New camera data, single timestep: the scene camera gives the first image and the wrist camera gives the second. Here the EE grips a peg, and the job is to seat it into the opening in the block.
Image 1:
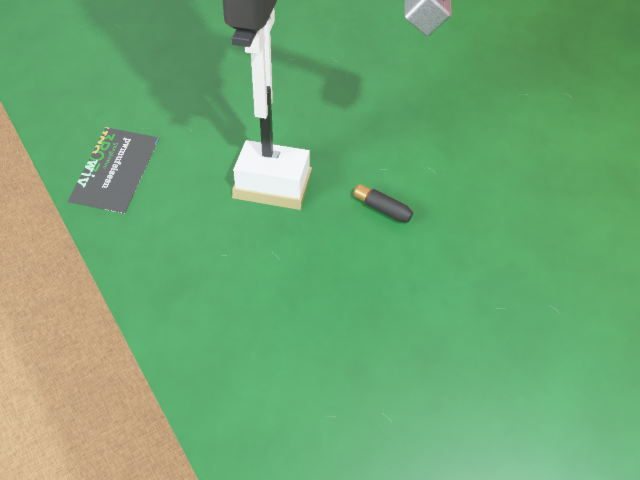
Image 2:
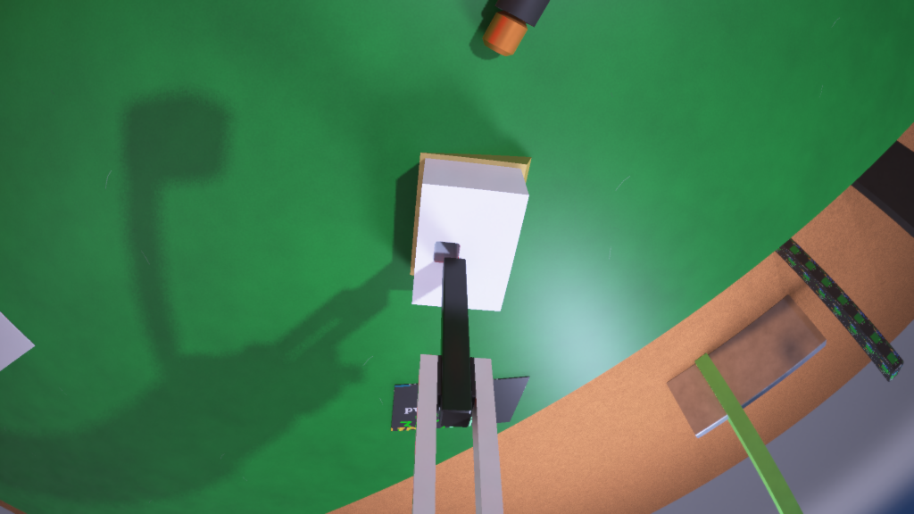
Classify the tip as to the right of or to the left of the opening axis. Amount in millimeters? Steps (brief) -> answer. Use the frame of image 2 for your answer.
Tip at x=453, y=265, opening at x=446, y=252
Gap along the axis ≈ 1.9 mm
Pushed straight in, it lands at x=453, y=262
Its miss has a component of 7.6 px to the right
Scale that way ≈ 2.57 px/mm
Offset = 7.6 / 2.57 = 3.0 mm
Final answer: right, 3.0 mm
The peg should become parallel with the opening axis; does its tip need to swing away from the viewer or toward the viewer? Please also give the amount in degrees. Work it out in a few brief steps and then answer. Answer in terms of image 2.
If it were straight, the peg would be seen about 38° from end-on
It's seen about 38° from end-on
Its back end leans 38 - 38 = 0°
Final answer: 0°
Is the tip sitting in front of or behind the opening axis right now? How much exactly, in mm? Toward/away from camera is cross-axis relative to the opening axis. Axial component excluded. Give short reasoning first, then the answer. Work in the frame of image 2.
Image 2: tip at x=453, y=265, opening at x=446, y=252
Image 1: tip at x=267, y=154, opening at x=274, y=154
Let g be the gap along the axis, d the offset away from image 2's camera, and s the offset to the right in image 2
s ≈ 3.0 mm
In image 2 it looks 5.1 mm out along the axis: 0.59 g + 0.8 d - 0.01 s = 5.1
In image 1 it looks -5.4 mm across the axis (right is positive): -0.99 d - 0.17 s = -5.4
Solving: g = 2.0 mm, d = 4.9 mm
Final answer: behind, 4.9 mm
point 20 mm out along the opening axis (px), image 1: x=273, y=136
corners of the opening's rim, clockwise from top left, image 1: x=270, y=149, x=280, y=151, x=278, y=158, x=267, y=156
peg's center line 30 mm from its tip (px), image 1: x=266, y=127
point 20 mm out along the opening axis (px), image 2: x=445, y=286
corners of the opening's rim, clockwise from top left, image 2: x=435, y=241, x=460, y=243, x=457, y=263, x=432, y=261
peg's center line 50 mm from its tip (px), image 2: x=454, y=366
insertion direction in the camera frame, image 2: [-0.01, -0.60, 0.80]
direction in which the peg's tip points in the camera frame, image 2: [-0.01, -0.60, 0.80]
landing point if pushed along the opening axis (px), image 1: x=267, y=155
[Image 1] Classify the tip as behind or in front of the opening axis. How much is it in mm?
in front, 2.1 mm
